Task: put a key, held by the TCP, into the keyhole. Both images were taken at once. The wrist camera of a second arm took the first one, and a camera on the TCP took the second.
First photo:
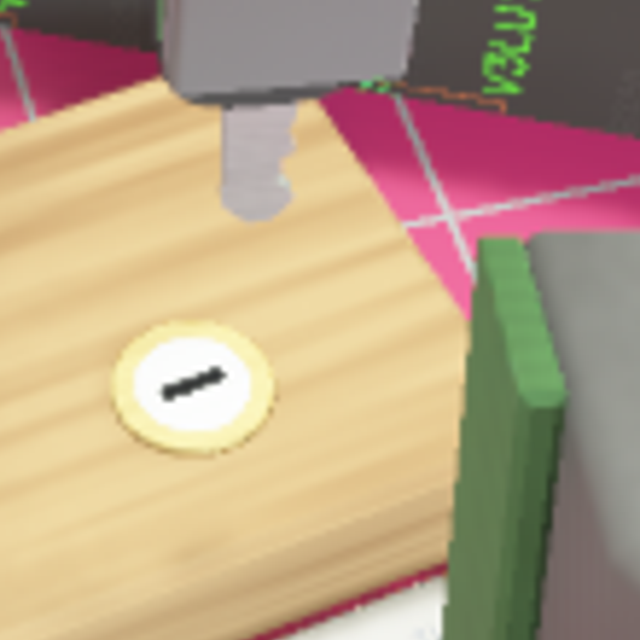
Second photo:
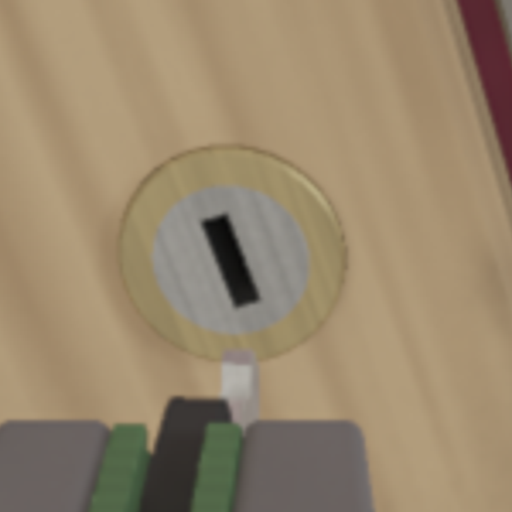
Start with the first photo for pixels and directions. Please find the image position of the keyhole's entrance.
(192, 384)

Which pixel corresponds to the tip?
(256, 215)

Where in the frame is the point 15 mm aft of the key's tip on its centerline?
(261, 118)

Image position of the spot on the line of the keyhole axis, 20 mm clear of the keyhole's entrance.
(196, 280)

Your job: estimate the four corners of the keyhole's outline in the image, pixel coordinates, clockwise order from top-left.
(155, 388), (220, 364), (229, 380), (164, 403)

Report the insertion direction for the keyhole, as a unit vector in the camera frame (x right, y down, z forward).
[0.00, 0.56, 0.83]

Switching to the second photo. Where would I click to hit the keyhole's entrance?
(231, 261)

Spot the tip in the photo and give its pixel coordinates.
(245, 380)

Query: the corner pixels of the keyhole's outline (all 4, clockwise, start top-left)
(199, 220), (227, 212), (262, 300), (234, 308)

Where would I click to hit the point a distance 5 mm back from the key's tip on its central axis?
(238, 412)

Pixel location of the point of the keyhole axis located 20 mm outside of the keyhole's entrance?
(210, 358)

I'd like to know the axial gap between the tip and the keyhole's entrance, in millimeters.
35.6 mm

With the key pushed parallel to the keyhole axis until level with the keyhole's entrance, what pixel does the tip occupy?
(277, 200)

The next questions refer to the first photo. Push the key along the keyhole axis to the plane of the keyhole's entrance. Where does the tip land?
(243, 408)

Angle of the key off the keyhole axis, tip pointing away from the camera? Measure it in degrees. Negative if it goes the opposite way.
-1

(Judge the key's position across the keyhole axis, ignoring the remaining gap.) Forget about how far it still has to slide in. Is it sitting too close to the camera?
Yes

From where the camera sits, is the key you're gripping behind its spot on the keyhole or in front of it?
In front

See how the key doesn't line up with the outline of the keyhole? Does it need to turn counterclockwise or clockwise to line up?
counterclockwise

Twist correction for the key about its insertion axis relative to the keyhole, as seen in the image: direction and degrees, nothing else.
counterclockwise 18°

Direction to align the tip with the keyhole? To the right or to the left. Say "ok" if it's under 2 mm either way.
Left

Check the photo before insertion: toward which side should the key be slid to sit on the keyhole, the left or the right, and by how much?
The left, 6.4 mm
